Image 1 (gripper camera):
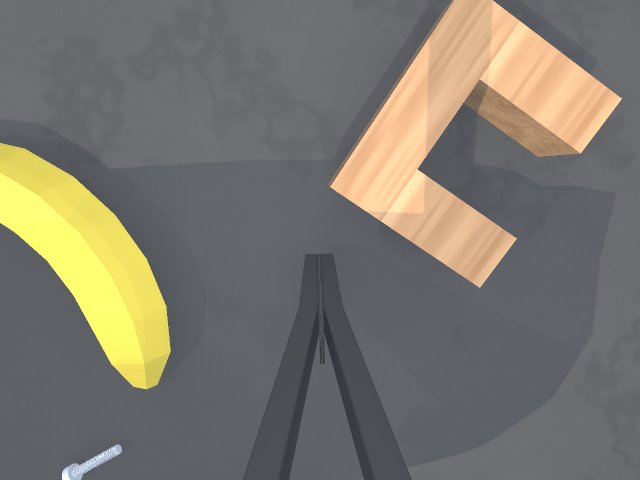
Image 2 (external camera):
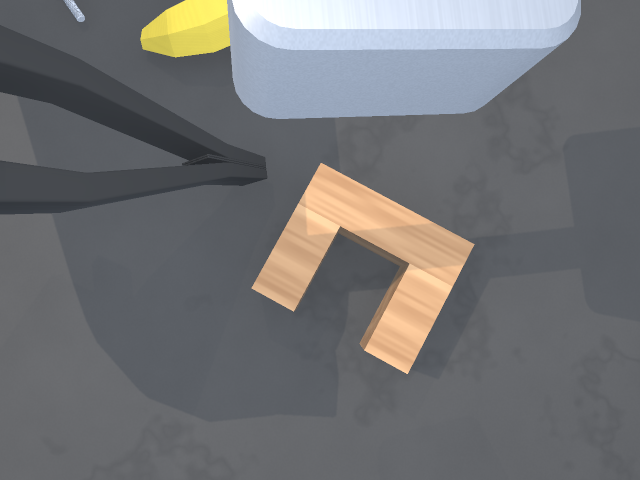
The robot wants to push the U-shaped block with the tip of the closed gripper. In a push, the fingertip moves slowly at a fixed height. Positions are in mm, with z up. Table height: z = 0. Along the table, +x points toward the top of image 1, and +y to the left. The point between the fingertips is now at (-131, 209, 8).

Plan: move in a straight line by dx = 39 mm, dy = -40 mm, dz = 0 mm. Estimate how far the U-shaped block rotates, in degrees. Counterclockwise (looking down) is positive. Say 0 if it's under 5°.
0

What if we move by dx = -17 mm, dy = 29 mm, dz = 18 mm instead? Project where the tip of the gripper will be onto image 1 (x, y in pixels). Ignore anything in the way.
(234, 330)
